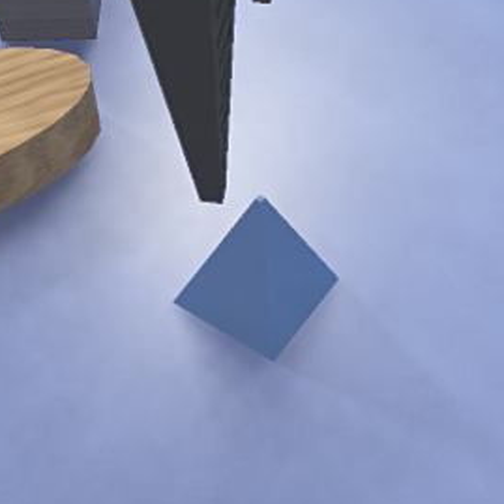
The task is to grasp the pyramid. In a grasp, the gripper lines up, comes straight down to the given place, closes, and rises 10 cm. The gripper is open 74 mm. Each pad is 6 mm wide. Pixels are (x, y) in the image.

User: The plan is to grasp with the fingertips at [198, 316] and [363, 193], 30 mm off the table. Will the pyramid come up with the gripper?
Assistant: No.
